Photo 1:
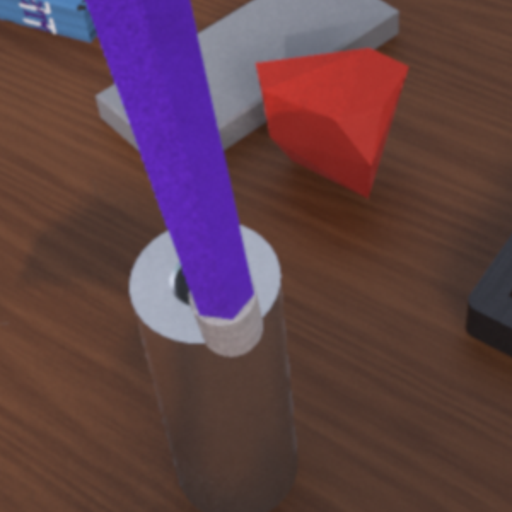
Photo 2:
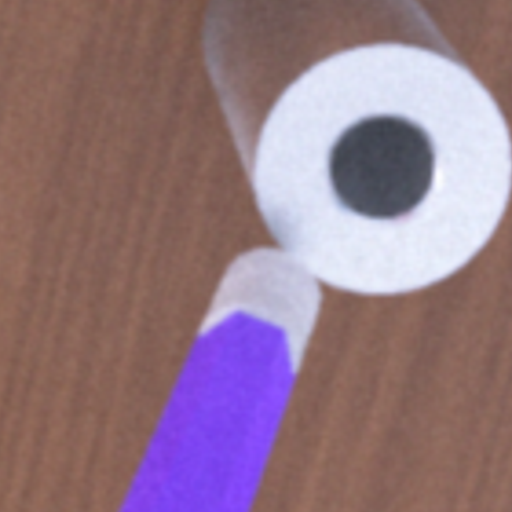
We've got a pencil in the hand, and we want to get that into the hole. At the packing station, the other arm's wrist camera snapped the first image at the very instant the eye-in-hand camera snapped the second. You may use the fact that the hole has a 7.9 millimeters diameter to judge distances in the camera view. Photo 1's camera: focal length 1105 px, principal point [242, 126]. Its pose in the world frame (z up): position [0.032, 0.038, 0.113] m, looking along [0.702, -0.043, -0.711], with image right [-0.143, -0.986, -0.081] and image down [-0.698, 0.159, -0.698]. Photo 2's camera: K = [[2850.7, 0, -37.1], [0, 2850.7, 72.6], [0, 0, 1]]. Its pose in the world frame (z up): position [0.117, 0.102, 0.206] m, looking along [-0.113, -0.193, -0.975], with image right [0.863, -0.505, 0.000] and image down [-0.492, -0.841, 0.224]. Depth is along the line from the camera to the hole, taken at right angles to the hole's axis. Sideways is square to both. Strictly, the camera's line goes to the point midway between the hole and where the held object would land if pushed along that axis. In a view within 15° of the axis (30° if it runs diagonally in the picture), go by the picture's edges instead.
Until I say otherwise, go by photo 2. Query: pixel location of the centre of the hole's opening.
[383, 170]

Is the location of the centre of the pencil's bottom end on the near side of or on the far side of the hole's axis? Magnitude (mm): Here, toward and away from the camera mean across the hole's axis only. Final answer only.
far side, 3.5 mm

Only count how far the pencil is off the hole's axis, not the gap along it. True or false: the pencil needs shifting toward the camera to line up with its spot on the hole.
True

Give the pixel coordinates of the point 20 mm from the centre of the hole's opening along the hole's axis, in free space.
[426, 246]

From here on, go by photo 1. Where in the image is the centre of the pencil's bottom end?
[232, 328]

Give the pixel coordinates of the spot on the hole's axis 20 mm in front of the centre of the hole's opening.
[186, 171]

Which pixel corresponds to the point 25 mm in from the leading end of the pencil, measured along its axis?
[207, 243]

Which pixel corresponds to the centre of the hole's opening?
[204, 278]

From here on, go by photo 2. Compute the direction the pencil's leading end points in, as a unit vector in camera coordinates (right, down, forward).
[0.25, -0.30, 0.92]

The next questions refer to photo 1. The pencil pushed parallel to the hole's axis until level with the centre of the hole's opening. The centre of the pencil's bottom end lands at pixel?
[236, 351]

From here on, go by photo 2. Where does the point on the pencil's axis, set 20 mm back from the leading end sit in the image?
[228, 401]

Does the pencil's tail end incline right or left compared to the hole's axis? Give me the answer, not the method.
left

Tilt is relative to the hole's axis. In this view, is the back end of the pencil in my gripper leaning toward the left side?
Yes

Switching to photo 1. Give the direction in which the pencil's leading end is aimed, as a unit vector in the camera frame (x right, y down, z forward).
[0.09, 0.49, 0.87]

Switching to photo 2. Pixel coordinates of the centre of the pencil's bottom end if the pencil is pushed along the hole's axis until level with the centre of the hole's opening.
[265, 270]

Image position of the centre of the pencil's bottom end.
[272, 289]

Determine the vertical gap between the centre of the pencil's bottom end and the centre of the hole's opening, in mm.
4.7 mm
